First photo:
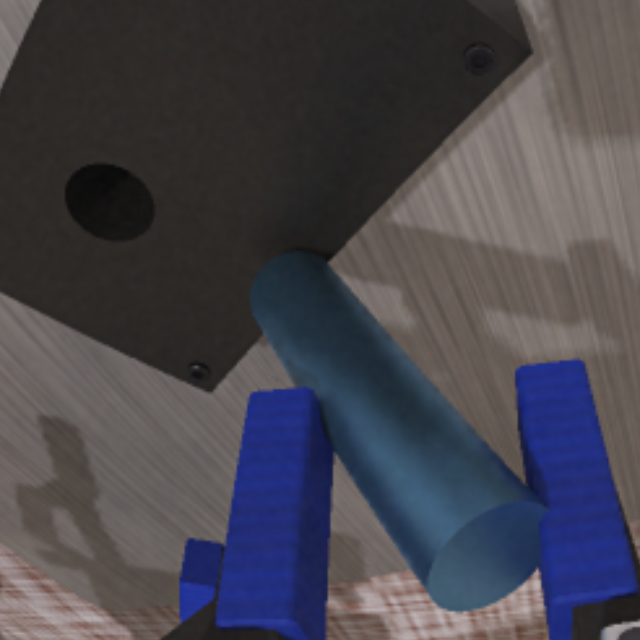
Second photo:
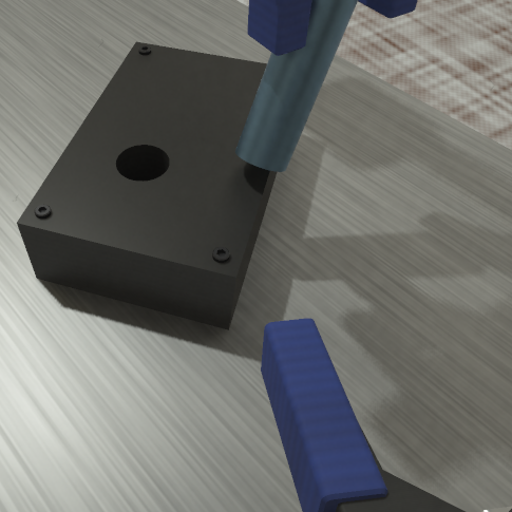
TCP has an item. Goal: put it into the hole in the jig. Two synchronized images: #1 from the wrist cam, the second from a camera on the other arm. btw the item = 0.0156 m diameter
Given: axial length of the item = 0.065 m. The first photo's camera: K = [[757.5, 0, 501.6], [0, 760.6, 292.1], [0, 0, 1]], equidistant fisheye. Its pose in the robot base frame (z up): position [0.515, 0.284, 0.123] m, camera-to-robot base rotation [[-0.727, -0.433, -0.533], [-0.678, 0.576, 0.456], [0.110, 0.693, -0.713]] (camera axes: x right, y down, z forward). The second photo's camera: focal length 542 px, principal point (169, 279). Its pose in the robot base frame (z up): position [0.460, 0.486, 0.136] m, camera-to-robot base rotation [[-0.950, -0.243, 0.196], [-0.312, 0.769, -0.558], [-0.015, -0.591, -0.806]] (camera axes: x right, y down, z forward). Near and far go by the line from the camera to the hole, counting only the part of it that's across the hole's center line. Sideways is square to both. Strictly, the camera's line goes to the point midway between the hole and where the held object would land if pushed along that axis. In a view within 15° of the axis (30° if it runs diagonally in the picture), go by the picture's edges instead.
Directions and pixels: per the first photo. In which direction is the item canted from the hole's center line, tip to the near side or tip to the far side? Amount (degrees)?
far side, 24 deg

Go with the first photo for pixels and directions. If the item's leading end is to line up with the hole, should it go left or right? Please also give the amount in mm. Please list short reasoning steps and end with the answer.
Tip at (293, 293), hole at (109, 203)
Gap along the axis ≈ 4.8 mm
Pushed straight in, it lands at (296, 274)
Its miss has a component of 200.4 px right
Scale that way ≈ 5.81 px/mm
Offset = 200.4 / 5.81 = 34.5 mm
Answer: left, 34.5 mm

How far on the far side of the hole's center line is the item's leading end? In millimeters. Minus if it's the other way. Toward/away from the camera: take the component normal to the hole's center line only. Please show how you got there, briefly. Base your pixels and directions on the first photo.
The first photo: tip at (293, 293), hole at (109, 203)
The second photo: tip at (260, 160), hole at (142, 162)
Let g be the gap along the axis, d the offset away from the first photo's camera, and s the offset to the right in the first photo
s ≈ 34.5 mm
In the first photo it looks 0.8 mm out along the axis: 0.67 g + 0.73 d - 0.15 s = 0.8
In the second photo it looks -1.4 mm out along the axis: 0.75 g - 0.66 d - 0.08 s = -1.4
Solving: g = 5.0 mm, d = 3.6 mm
Answer: 3.6

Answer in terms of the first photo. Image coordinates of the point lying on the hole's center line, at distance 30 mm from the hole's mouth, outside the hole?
(54, 338)

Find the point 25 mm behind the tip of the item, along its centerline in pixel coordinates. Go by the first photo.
(347, 368)

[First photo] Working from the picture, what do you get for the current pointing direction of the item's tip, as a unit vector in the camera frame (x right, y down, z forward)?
[-0.52, -0.42, 0.74]

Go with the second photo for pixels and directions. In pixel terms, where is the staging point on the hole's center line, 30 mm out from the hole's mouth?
(136, 72)

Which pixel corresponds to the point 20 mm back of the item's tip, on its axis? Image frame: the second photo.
(288, 90)

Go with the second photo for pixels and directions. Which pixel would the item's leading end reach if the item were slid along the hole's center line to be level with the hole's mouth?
(258, 172)

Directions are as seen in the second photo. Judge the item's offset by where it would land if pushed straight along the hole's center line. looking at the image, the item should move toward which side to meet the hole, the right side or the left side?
the left side

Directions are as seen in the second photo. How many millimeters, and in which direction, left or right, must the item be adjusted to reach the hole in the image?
34.6 mm, left

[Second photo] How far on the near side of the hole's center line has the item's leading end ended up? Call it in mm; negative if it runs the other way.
2.9

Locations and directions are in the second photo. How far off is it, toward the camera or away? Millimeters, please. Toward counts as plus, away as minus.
+2.9 mm
